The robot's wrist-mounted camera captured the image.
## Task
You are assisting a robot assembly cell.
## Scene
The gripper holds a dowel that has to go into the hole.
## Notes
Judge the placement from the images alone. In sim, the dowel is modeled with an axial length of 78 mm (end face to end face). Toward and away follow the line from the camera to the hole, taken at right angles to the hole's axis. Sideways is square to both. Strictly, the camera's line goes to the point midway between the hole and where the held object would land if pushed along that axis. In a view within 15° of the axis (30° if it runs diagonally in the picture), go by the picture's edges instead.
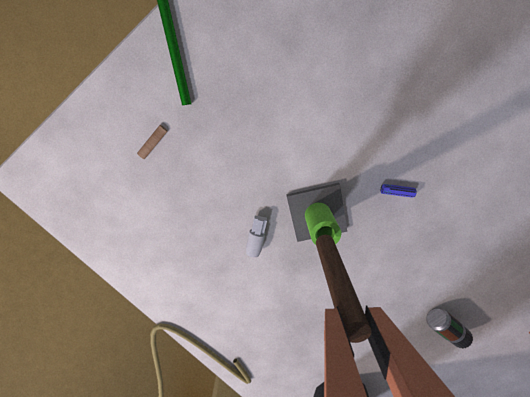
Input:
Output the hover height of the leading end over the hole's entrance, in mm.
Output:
8.9
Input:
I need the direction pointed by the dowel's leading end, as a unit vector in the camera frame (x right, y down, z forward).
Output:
[0.02, -0.38, 0.92]
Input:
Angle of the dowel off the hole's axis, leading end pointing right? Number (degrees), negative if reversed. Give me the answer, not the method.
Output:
0.7
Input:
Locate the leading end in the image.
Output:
[324, 242]
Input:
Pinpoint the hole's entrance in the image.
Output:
[326, 234]
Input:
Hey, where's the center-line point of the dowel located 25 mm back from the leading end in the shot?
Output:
[332, 263]
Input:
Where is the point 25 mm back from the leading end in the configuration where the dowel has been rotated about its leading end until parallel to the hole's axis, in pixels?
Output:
[332, 262]
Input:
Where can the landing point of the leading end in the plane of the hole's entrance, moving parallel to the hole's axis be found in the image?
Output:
[322, 236]
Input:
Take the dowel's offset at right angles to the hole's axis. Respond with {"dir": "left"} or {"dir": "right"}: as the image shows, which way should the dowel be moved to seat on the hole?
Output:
{"dir": "right"}
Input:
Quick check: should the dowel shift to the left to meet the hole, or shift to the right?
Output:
It should shift to the right.
